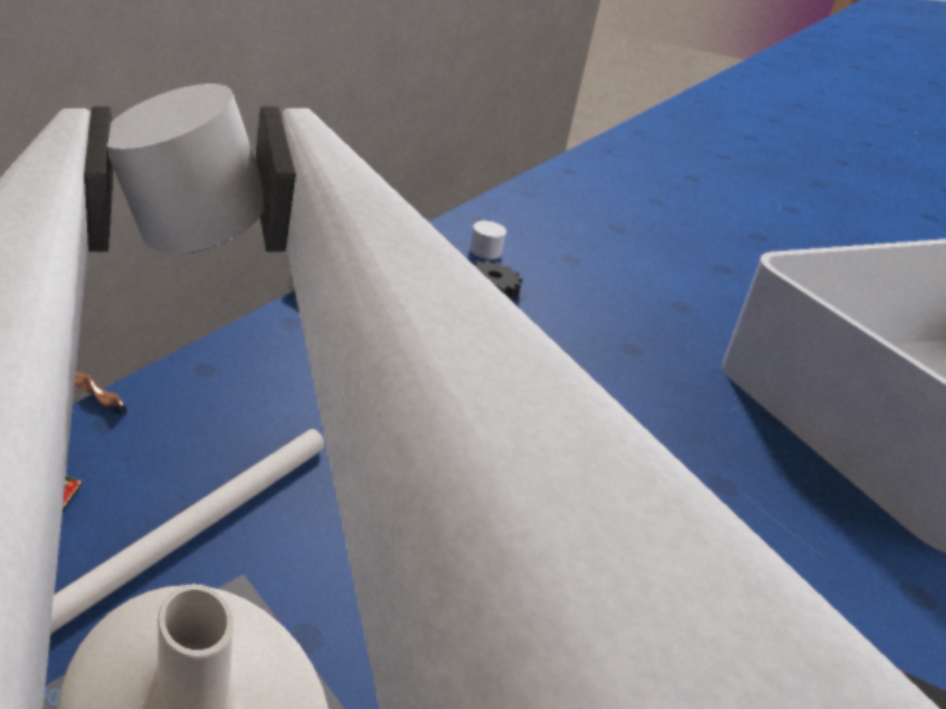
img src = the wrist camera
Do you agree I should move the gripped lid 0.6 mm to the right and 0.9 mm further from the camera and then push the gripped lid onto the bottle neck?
No. Swing the gripped lid's upper end 20° to the right, pivoting on its leading end. Then make that move, and guide it straight on.
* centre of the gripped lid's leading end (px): [204, 216]
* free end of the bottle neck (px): [195, 618]
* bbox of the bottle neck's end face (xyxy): [158, 583, 234, 657]
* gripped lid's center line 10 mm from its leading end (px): [179, 148]
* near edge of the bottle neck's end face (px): [194, 657]
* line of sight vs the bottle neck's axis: 35°
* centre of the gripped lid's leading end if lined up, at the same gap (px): [209, 213]
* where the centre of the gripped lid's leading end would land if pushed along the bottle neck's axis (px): [192, 623]
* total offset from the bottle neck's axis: 1.1 mm
